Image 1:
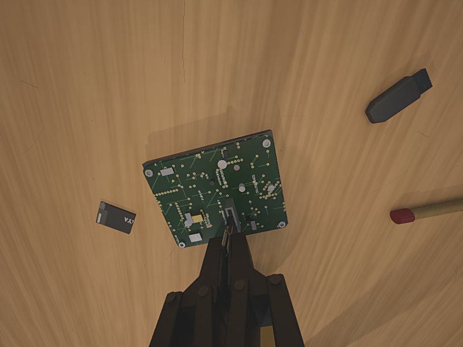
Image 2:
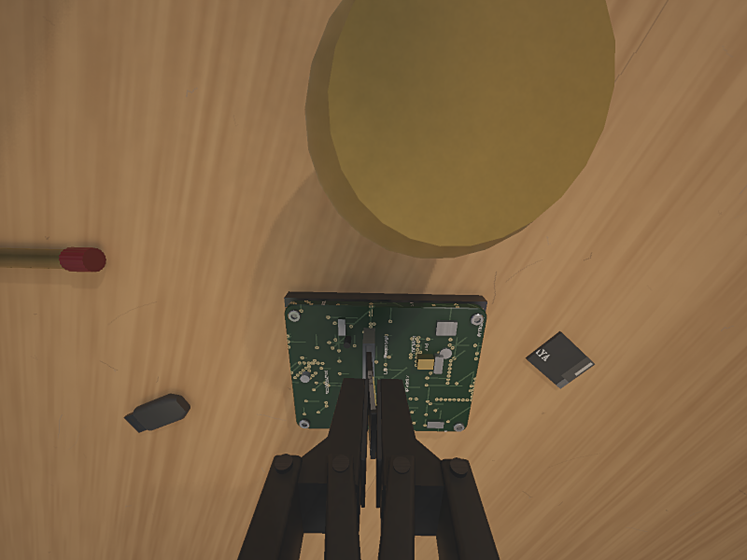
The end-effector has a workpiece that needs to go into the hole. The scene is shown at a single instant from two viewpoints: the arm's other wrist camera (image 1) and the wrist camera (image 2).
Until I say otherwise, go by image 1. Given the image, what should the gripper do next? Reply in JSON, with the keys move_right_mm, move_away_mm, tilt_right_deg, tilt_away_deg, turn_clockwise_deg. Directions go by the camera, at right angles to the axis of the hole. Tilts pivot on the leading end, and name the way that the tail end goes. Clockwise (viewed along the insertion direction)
{"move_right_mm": -0.3, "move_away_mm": -1.9, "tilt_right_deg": 6, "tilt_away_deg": 2, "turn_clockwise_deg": 0}
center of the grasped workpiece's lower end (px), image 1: (233, 229)
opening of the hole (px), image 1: (233, 223)
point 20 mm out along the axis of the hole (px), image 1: (233, 242)
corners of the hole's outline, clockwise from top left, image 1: (227, 209), (231, 209), (239, 235), (235, 236)
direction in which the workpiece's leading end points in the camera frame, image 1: [0.11, -0.32, 0.94]
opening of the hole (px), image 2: (368, 368)
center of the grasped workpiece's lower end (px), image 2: (368, 372)
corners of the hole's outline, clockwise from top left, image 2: (365, 345), (371, 346), (371, 388), (365, 388)
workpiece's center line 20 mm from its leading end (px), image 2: (371, 409)
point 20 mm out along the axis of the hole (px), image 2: (367, 399)
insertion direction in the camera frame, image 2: [0.01, -0.36, 0.93]
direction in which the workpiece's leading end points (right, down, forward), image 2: [-0.07, -0.42, 0.90]
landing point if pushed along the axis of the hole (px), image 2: (368, 364)
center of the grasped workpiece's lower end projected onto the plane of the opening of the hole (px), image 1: (233, 225)
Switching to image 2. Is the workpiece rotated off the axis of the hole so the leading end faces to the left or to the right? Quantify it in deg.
5° left
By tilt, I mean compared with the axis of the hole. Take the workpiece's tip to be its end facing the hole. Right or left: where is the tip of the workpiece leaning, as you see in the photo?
left
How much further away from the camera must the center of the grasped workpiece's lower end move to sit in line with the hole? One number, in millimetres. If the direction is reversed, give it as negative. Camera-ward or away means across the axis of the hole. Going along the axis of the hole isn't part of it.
1.9
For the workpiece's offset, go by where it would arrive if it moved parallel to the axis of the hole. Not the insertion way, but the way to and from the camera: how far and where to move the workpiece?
1.9 mm farther from the camera
